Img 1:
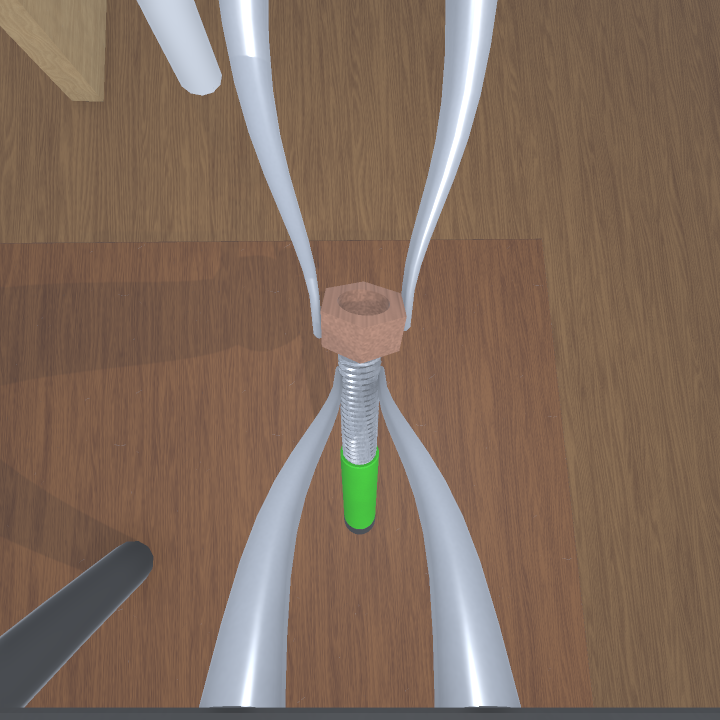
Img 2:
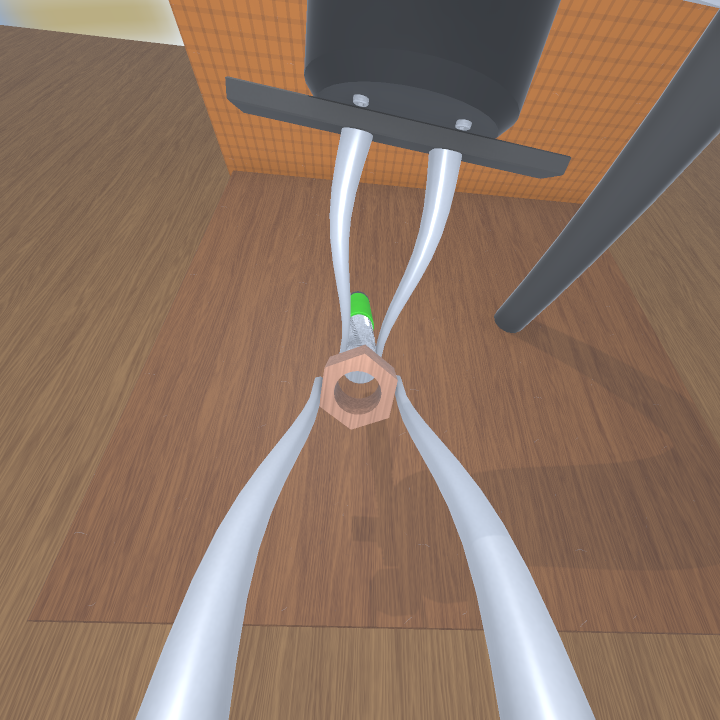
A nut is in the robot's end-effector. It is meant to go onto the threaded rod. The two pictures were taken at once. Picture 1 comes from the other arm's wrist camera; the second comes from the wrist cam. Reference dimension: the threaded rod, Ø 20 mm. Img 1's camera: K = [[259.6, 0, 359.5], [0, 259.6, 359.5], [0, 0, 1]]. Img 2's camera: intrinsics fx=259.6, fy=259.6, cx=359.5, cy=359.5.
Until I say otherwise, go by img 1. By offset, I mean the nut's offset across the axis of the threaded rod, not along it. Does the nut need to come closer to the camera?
Yes.
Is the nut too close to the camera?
No.
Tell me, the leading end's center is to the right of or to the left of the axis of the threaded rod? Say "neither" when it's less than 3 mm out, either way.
neither
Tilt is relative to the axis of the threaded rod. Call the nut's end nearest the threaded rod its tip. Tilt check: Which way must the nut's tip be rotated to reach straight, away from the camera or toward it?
The tip must be rotated 8° toward the camera.
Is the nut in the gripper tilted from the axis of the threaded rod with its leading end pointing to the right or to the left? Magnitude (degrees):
4° left
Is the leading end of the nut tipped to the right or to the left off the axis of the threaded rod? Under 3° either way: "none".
left
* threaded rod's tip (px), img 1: (359, 352)
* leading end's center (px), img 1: (360, 336)
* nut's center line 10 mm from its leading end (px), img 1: (362, 316)
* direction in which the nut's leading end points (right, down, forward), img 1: [-0.07, 0.75, 0.66]
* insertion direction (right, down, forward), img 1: [0.00, 0.84, 0.54]
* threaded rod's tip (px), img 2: (360, 368)
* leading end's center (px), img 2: (358, 379)
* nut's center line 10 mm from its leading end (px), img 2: (358, 387)
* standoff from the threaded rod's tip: 6 mm
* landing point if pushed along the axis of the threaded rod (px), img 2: (358, 373)
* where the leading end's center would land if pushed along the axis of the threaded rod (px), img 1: (360, 348)
